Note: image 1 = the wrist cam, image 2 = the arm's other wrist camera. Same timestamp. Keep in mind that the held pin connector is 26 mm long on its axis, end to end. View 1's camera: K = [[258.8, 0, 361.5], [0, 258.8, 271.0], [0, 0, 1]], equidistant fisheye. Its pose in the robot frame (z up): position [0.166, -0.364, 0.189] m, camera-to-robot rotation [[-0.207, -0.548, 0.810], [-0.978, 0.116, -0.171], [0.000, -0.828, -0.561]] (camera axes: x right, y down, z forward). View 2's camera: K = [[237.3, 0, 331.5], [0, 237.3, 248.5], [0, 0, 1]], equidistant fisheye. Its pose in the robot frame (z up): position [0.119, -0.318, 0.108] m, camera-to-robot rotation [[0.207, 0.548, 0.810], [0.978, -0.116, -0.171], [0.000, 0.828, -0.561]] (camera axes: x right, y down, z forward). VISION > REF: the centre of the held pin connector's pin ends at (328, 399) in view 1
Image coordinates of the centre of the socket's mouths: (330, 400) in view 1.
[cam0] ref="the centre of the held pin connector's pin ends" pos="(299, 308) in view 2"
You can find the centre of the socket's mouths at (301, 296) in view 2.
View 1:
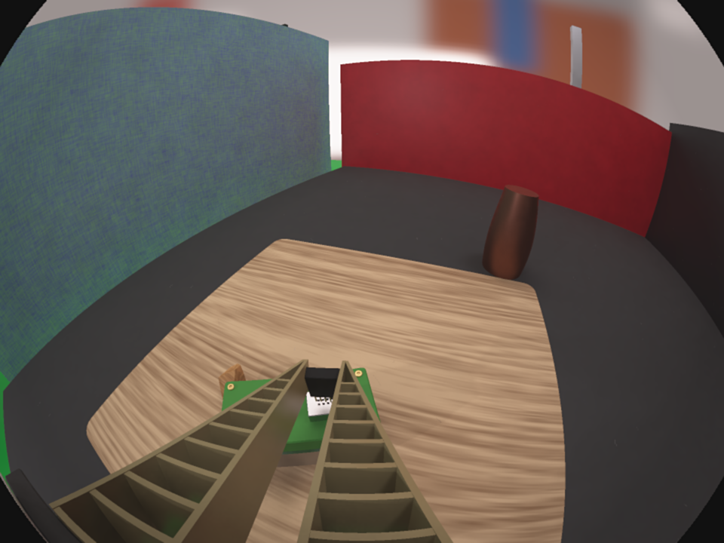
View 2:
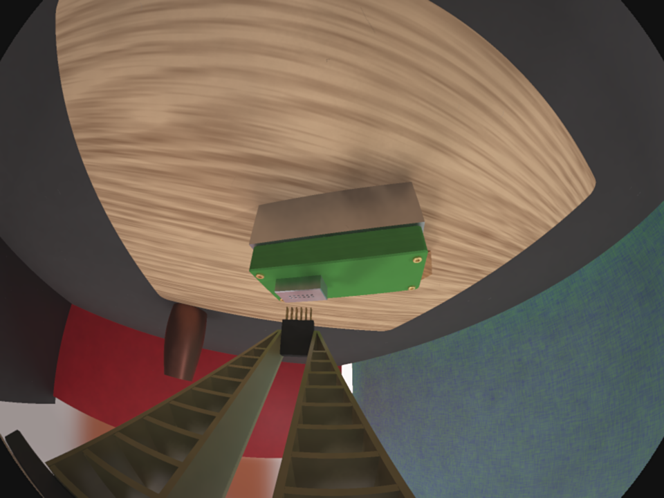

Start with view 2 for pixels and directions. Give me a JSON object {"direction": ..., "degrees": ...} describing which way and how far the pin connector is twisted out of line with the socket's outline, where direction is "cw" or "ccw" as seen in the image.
{"direction": "cw", "degrees": 12}
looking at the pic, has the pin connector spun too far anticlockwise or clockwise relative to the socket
clockwise
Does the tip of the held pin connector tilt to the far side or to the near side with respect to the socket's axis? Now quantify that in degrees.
0 degrees
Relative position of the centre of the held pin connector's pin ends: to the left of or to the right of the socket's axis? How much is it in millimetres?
left, 0.7 mm
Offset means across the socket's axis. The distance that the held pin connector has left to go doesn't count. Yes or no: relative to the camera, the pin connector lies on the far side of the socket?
No
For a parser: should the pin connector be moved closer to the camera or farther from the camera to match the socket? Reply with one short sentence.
It should be moved farther from the camera.
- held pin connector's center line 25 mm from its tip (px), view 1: (323, 374)
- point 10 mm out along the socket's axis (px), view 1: (328, 392)
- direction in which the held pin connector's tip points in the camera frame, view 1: [0.00, 0.83, 0.56]
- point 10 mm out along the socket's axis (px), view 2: (300, 313)
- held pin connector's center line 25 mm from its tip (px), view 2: (296, 354)
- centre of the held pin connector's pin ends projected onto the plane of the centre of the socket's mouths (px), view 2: (300, 294)
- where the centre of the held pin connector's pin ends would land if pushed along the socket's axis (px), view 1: (330, 406)
